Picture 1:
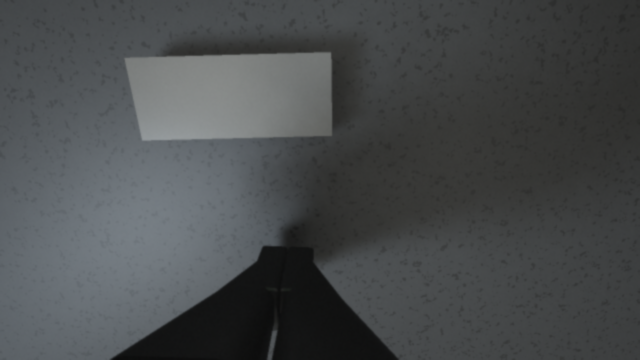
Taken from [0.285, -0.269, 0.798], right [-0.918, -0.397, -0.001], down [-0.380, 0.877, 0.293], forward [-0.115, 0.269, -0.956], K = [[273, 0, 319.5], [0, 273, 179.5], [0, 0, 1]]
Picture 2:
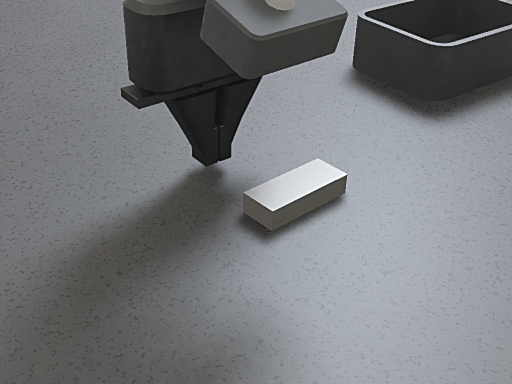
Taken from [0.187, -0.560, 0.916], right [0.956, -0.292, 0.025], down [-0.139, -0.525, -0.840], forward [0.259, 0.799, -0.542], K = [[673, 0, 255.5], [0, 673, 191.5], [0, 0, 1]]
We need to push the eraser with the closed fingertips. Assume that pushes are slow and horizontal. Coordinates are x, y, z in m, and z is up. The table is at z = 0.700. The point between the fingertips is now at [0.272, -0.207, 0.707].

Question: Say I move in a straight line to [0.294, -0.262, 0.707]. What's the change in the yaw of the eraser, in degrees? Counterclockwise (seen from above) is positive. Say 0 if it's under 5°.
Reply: 27

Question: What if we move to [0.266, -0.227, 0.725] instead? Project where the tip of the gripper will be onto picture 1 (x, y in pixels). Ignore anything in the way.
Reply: [321, 254]

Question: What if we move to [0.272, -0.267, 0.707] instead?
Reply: [354, 118]
